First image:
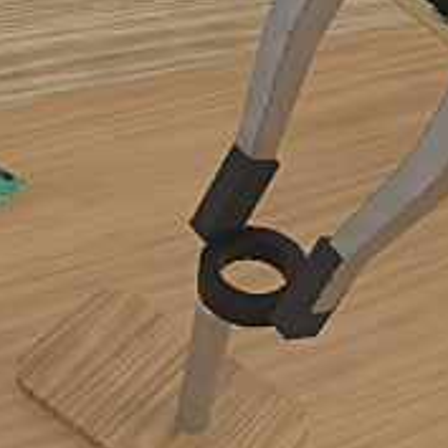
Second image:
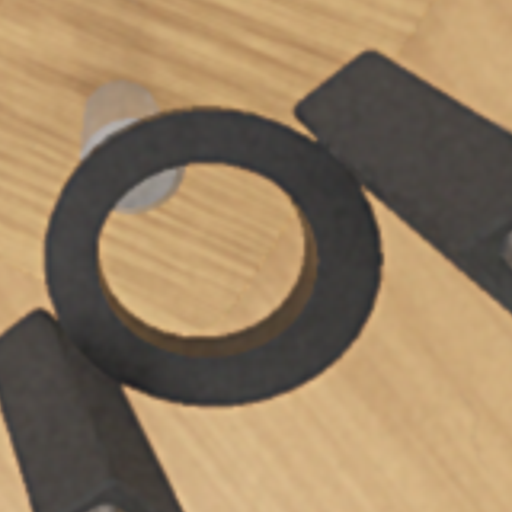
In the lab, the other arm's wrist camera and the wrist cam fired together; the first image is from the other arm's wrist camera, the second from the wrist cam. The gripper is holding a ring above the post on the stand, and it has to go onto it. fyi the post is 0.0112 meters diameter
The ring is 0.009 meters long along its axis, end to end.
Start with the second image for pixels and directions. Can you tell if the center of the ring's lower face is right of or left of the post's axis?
right
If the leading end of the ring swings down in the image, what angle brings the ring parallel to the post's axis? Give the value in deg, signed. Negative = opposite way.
-3
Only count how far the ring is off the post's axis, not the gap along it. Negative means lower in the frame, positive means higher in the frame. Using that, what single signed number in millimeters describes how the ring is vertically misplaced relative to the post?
-8.5 mm
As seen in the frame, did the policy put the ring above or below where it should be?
Below
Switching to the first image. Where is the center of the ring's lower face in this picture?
(251, 286)
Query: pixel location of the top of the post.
(217, 299)
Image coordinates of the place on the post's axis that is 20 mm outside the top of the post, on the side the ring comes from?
(226, 250)
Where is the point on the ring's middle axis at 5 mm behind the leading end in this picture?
(253, 274)
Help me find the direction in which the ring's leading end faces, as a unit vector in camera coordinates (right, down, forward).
[-0.01, 0.71, 0.71]
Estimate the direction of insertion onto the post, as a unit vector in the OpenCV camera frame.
[-0.06, 0.72, 0.70]
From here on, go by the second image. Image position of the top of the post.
(131, 167)
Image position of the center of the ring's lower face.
(197, 247)
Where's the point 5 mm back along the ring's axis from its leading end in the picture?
(200, 255)
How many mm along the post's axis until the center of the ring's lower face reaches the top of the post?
1.0 mm
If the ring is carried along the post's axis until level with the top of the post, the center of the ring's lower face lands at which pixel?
(196, 245)
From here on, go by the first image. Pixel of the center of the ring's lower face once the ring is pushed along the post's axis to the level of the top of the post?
(251, 288)
